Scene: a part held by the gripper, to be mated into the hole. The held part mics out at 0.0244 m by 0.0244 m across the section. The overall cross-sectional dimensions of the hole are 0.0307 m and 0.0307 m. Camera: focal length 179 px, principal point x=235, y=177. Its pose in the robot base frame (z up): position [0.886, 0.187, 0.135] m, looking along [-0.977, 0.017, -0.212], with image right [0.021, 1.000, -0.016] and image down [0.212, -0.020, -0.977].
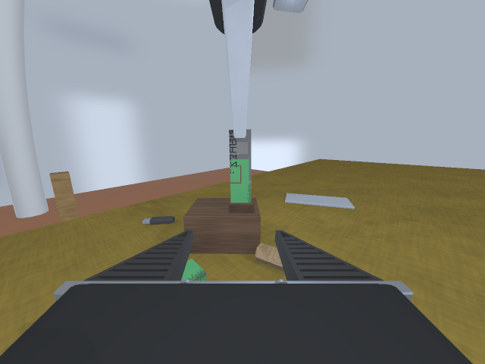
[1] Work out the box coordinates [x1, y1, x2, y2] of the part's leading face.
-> [230, 196, 251, 203]
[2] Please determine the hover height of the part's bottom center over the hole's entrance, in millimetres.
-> 11.1 mm
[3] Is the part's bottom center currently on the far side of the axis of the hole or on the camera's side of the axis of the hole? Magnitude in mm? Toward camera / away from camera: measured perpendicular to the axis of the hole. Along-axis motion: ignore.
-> Unclear from this view: somewhere between 8.0 mm to the camera's side and 6.0 mm to the far side. I'd look again from closer, or from another side.
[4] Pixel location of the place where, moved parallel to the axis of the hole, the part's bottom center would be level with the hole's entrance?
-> x=241, y=207
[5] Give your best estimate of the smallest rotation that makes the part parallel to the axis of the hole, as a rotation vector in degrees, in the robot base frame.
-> [0, 0, 0]
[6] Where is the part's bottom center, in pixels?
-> x=241, y=199
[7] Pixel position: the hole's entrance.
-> x=241, y=208
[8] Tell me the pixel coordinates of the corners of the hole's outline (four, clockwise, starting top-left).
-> x=229, y=203, x=252, y=203, x=254, y=213, x=228, y=213
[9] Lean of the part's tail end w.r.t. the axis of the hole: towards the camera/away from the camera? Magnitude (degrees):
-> 0 degrees
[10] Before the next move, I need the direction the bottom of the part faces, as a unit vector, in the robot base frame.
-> [-0.01, 0.00, -1.00]
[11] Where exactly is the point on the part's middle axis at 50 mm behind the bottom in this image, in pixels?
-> x=240, y=160
